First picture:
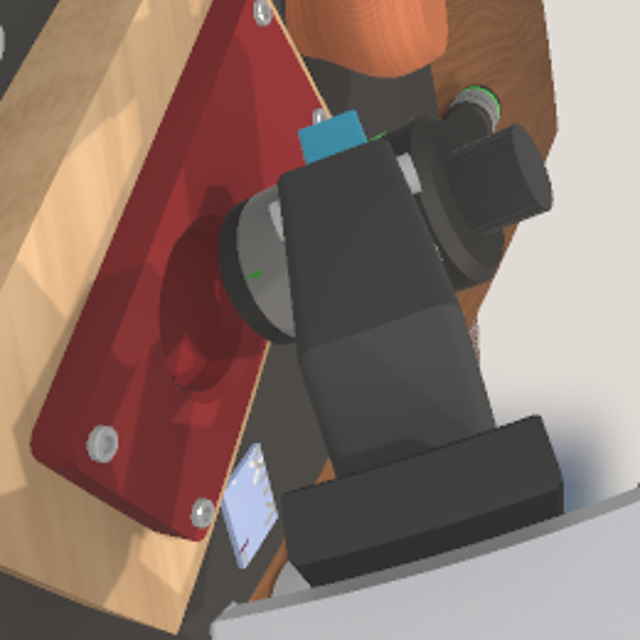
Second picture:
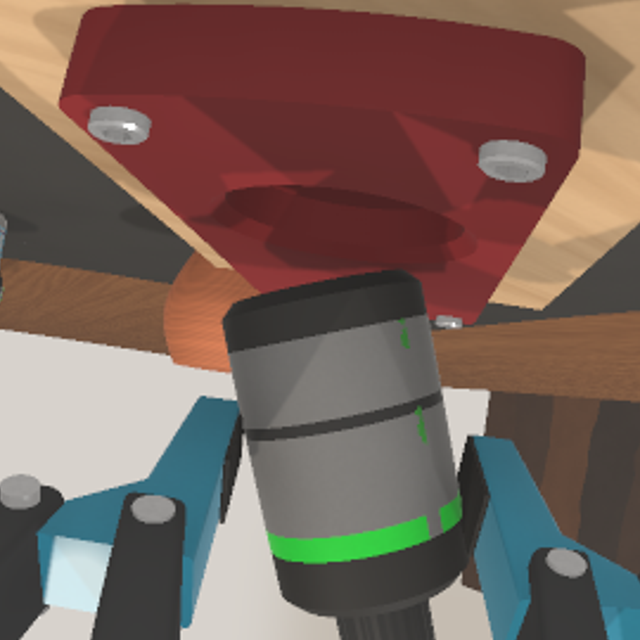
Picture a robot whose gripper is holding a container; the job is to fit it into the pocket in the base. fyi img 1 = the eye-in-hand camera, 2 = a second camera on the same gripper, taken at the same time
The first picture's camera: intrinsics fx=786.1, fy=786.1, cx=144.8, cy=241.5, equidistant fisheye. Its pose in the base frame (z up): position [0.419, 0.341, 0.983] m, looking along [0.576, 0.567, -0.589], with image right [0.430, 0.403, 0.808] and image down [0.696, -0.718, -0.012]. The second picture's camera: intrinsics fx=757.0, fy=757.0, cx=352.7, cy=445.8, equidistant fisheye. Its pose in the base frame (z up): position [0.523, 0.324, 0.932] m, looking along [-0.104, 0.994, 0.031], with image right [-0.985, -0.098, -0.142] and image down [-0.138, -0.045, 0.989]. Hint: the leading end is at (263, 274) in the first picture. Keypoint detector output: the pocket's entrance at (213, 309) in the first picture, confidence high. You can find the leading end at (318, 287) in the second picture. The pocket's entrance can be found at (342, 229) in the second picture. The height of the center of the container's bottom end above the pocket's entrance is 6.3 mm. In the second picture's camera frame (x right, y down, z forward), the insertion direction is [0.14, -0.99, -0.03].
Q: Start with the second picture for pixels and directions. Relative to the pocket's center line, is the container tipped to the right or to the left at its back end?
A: right
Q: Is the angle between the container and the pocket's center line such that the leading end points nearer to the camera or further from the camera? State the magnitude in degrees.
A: nearer, 6°
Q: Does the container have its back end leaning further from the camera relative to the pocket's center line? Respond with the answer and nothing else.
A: yes
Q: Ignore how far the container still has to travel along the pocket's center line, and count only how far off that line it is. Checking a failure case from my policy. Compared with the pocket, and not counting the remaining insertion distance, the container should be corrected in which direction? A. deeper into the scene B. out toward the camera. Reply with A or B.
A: B
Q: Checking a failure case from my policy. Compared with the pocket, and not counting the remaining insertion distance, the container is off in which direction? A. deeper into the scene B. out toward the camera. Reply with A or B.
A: A
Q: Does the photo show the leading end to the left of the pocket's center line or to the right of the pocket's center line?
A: left
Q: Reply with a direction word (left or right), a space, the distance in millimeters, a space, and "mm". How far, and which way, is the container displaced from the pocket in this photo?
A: left 2.1 mm
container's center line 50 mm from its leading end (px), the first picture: (494, 182)
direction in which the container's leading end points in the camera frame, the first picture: [-0.65, 0.31, 0.69]
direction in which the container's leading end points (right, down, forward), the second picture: [-0.19, -0.97, -0.16]
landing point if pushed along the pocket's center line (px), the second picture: (324, 244)
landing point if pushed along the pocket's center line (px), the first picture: (235, 274)
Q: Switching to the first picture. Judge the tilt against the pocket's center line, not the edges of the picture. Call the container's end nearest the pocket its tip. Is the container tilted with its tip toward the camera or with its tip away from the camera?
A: It's tilted 12° with its tip away from the camera.
